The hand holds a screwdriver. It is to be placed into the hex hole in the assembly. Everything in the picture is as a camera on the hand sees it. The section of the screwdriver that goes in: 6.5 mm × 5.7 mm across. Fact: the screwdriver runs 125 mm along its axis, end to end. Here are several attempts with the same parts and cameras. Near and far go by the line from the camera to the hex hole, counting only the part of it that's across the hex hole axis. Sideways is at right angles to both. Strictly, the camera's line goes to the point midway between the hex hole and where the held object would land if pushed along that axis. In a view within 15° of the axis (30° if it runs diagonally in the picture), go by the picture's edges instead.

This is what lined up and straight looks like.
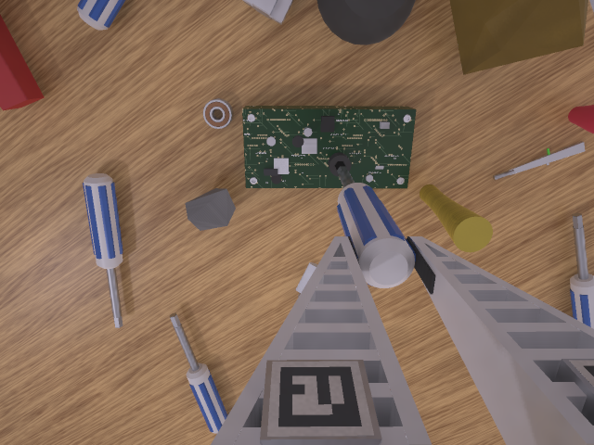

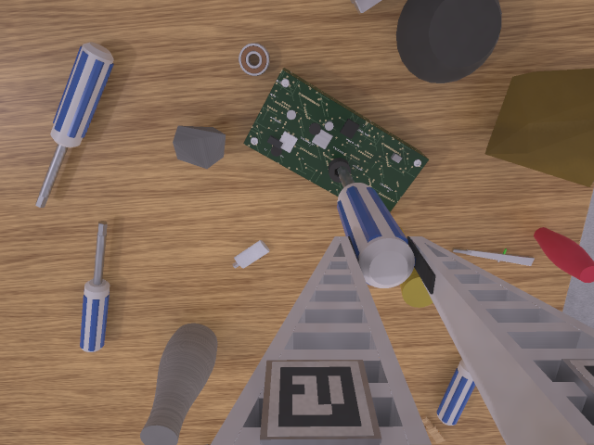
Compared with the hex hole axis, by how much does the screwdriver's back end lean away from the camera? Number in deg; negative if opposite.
-2

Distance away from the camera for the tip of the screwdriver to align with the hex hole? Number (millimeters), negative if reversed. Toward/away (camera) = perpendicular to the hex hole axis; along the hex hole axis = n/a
4

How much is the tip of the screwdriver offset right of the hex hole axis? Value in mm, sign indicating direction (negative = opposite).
2

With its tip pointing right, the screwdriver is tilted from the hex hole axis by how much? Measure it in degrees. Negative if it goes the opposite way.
-3
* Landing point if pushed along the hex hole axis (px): x=341, y=166

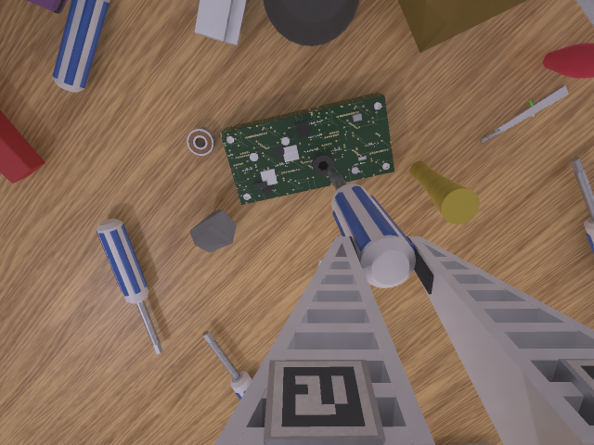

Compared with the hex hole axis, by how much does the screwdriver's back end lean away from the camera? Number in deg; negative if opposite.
-1

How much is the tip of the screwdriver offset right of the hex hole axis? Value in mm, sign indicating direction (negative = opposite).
4

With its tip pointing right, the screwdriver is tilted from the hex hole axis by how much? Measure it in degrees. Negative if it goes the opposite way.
-3
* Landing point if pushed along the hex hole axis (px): x=329, y=164

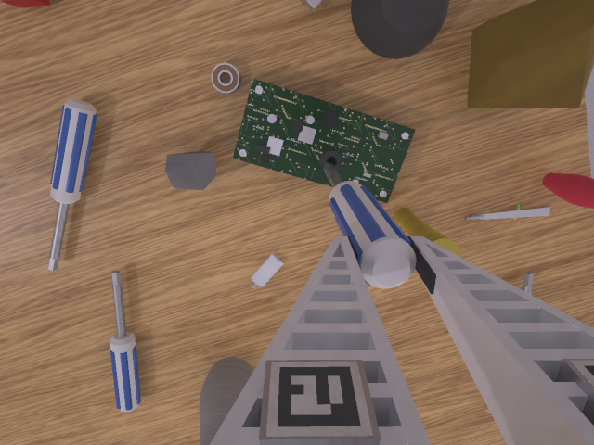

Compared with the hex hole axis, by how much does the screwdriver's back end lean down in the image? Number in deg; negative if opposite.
4

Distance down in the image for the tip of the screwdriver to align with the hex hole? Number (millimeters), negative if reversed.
-1

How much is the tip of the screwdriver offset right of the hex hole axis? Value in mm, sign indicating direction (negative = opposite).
-4

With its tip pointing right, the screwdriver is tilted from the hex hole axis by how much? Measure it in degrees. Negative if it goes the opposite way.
-3
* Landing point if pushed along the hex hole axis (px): x=325, y=163

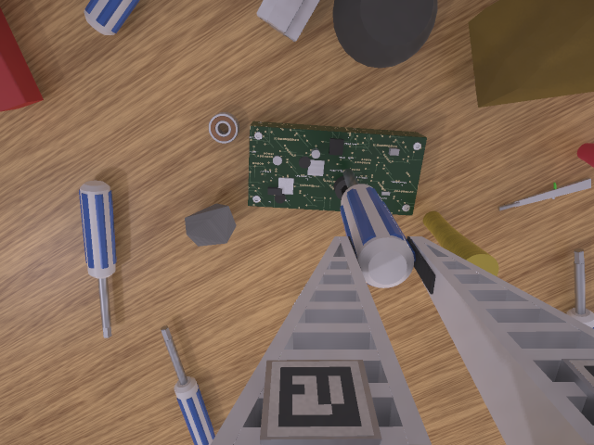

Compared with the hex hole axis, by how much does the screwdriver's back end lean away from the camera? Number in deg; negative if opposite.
-2

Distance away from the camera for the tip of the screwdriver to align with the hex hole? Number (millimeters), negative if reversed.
10

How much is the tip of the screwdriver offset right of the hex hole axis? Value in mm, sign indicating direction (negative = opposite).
5

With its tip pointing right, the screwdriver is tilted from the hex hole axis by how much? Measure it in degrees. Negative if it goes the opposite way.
1
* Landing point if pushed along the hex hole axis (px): x=347, y=172

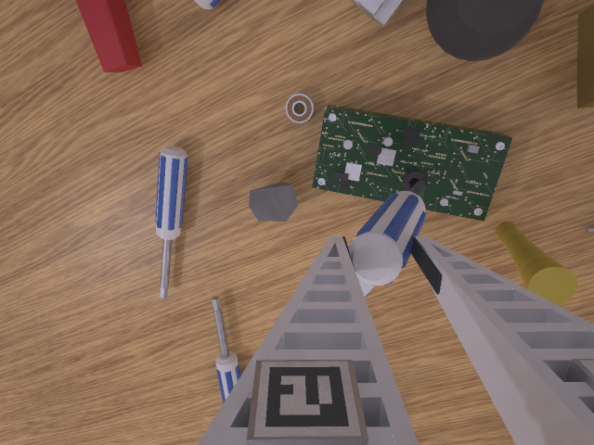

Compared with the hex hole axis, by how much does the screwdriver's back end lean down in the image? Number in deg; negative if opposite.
-2

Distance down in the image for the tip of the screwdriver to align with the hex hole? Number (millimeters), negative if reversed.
-1

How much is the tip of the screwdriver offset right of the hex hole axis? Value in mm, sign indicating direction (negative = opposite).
3

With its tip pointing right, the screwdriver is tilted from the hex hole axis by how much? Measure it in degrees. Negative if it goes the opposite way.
12
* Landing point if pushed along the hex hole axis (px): x=420, y=184

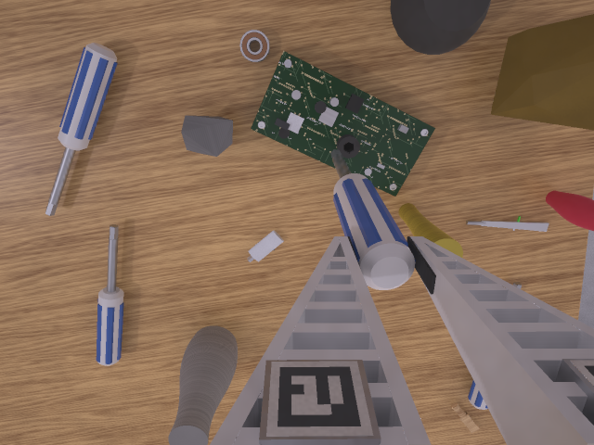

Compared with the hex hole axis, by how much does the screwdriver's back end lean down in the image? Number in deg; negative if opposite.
6

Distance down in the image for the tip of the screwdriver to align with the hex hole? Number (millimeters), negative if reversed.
-1

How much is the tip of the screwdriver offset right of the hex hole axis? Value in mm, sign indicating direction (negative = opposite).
-10

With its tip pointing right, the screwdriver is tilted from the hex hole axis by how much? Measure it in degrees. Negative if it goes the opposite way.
-2
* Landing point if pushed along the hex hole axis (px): x=332, y=148

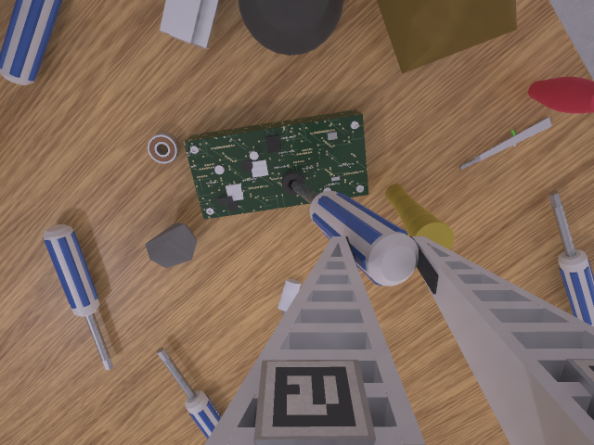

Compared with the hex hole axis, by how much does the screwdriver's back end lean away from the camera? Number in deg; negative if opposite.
-5

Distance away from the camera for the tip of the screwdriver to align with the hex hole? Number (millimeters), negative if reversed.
0

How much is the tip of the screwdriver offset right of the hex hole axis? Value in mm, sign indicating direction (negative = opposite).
2

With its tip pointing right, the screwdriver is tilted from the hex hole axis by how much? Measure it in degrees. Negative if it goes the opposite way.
-13
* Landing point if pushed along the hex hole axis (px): x=295, y=183
